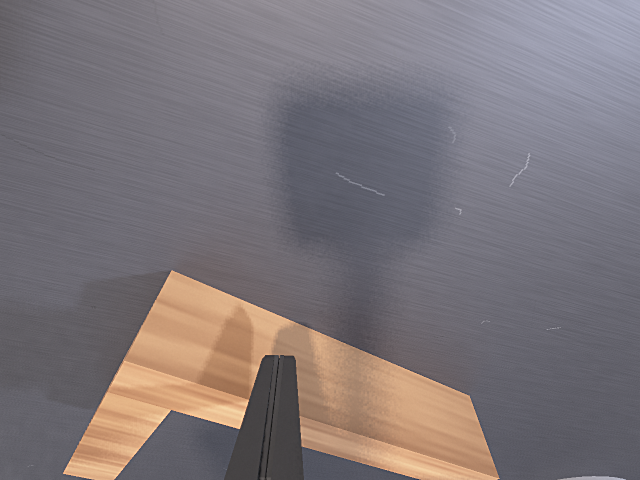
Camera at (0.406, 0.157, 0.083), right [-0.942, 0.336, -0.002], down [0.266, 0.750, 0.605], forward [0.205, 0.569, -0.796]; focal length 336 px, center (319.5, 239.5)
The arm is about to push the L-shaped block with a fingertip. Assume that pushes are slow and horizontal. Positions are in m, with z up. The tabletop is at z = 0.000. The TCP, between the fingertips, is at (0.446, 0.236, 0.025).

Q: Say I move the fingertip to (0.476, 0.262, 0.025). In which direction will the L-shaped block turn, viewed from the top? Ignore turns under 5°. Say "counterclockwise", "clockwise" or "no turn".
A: counterclockwise

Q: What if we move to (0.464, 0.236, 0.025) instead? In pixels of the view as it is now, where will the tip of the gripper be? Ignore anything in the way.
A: (228, 369)

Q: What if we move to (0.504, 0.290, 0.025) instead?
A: (206, 455)
